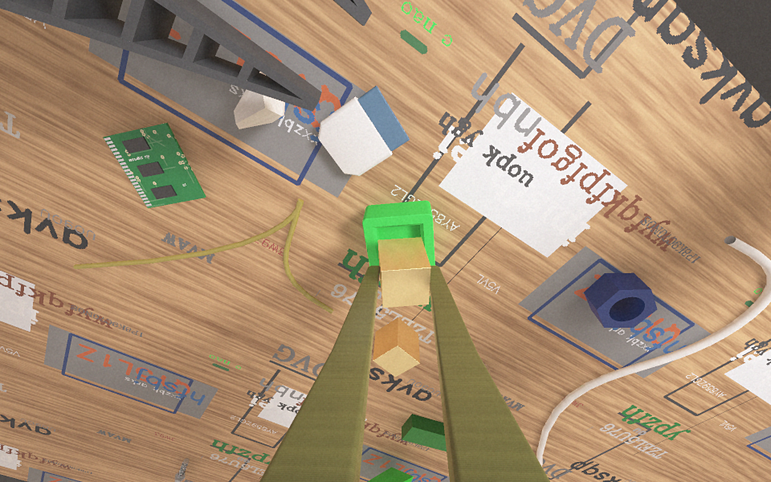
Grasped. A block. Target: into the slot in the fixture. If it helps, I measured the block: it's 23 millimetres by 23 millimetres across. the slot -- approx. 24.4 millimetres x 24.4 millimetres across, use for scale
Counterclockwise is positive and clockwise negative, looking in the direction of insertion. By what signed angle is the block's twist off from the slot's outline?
-5°
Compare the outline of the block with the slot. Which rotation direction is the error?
Clockwise
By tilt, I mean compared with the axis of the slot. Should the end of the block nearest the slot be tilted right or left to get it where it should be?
right
